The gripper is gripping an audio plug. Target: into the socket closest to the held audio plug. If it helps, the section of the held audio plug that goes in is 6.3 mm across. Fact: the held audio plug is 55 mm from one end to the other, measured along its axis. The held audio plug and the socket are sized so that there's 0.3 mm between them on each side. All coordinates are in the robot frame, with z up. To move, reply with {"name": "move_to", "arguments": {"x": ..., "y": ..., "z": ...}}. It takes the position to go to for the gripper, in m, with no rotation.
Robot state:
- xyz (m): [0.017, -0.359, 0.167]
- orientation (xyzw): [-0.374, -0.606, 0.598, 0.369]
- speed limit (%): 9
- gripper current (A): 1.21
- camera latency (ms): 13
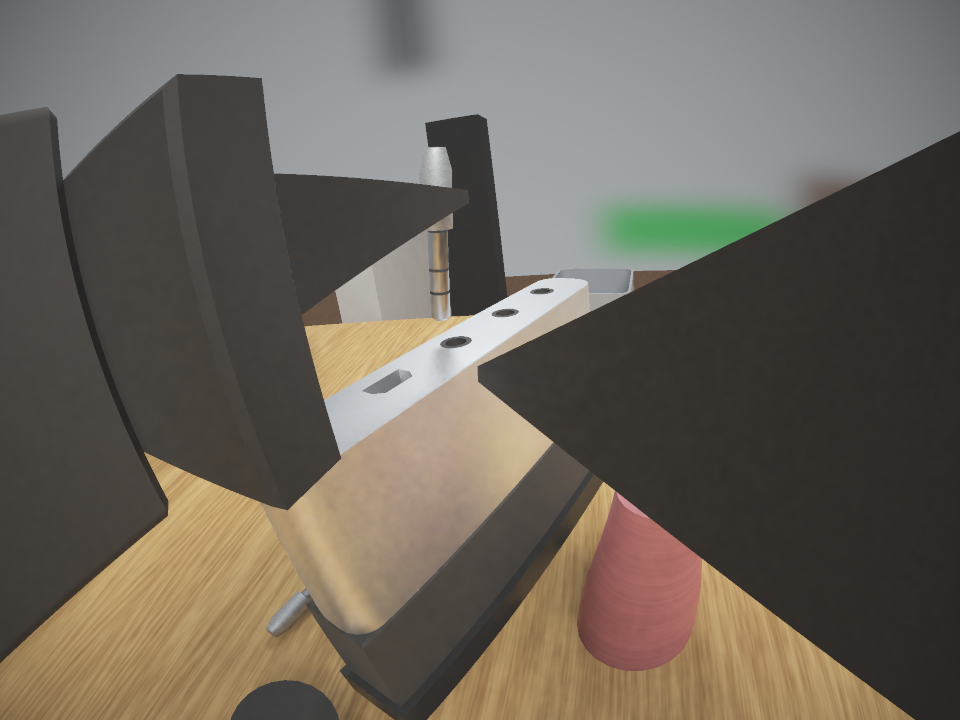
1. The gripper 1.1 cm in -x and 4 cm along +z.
{"name": "move_to", "arguments": {"x": 0.006, "y": -0.359, "z": 0.207}}
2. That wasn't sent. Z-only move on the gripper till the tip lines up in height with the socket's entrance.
{"name": "move_to", "arguments": {"x": 0.017, "y": -0.359, "z": 0.159}}
